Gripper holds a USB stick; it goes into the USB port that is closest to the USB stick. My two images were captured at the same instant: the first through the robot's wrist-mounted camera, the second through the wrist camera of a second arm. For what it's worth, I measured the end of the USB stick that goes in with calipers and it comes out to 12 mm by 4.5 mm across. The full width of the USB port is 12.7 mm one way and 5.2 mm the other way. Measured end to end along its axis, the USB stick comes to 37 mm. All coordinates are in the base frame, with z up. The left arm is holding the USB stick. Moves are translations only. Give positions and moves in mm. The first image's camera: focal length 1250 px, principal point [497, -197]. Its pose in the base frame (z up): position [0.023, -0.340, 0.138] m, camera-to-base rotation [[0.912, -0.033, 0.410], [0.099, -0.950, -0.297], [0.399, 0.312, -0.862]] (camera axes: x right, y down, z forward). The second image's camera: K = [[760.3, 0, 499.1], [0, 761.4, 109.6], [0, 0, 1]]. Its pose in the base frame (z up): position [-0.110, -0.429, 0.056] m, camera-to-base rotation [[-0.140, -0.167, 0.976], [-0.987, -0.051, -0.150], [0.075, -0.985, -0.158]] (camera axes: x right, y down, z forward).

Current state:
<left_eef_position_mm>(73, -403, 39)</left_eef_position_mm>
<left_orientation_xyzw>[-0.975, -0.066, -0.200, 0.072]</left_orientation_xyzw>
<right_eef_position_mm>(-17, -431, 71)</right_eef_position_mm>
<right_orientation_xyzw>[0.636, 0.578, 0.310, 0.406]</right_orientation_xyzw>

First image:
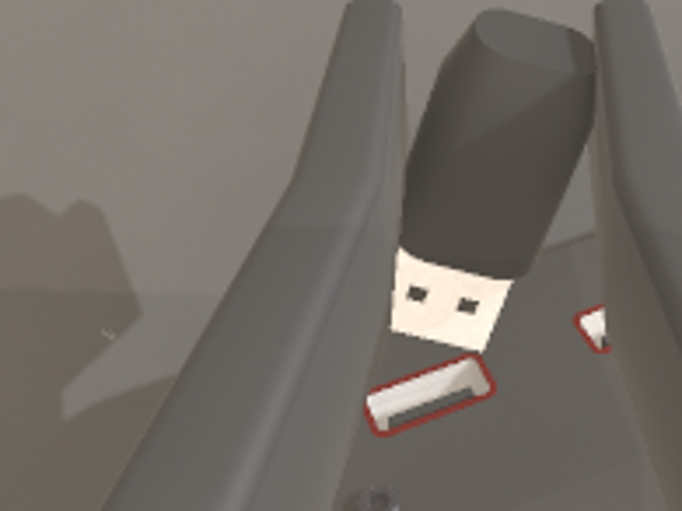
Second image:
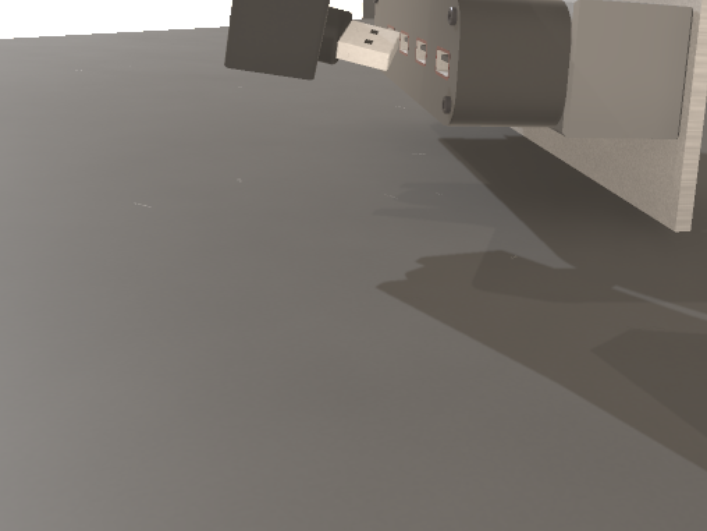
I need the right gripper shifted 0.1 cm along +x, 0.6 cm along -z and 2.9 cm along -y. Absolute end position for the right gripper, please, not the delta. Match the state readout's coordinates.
(-16, -460, 65)

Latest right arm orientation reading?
[0.636, 0.578, 0.310, 0.406]
